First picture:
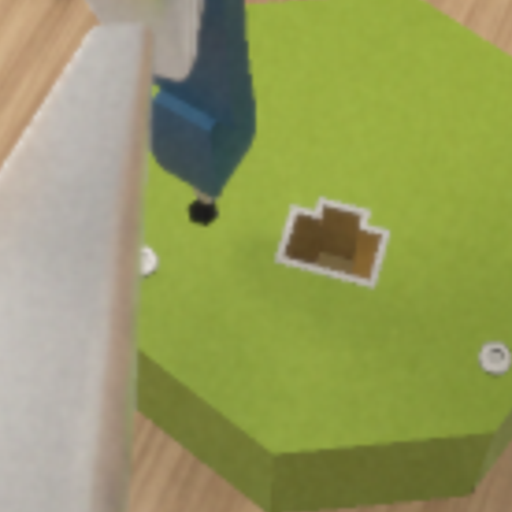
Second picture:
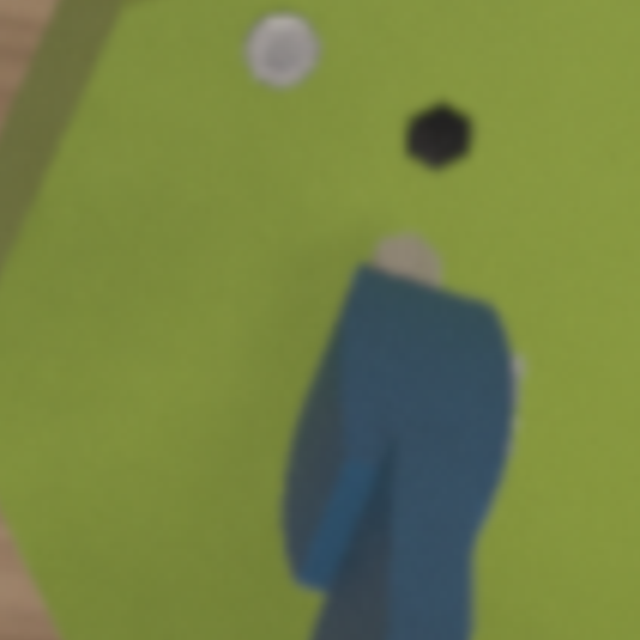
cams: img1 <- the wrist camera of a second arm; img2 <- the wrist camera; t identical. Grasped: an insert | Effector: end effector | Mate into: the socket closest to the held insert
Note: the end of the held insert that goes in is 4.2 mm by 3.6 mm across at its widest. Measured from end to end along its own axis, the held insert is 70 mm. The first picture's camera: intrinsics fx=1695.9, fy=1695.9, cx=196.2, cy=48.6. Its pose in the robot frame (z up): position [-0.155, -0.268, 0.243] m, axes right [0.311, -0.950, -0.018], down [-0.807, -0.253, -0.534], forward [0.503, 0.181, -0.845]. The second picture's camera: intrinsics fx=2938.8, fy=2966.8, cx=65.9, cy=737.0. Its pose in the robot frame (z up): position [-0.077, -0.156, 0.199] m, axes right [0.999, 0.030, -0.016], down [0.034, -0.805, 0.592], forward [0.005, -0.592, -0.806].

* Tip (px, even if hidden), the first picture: (209,192)
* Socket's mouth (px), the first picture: (203,211)
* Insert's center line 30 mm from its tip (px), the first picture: (198,93)
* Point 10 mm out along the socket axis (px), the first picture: (201,177)
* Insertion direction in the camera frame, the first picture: [0.02, 0.53, 0.85]
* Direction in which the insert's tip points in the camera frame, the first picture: [0.05, 0.45, 0.89]
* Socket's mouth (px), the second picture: (439,136)
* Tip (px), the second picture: (404,257)
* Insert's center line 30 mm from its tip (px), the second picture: (393,536)
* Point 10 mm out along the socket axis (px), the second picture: (454,211)
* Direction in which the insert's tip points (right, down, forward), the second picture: [0.11, -0.59, 0.80]
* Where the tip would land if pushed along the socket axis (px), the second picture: (389,164)
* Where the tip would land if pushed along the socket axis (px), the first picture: (210,233)
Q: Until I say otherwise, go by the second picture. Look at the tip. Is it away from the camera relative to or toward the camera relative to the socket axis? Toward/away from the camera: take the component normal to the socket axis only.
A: Away
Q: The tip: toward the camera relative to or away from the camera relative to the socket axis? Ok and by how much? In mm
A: Away, 1 mm
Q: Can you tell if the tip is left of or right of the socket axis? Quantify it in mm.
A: Left, 3 mm
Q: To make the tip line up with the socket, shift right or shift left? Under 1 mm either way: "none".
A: Right
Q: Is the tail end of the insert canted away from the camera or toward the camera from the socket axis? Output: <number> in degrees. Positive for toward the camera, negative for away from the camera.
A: 1.3
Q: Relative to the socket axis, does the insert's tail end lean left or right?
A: Left
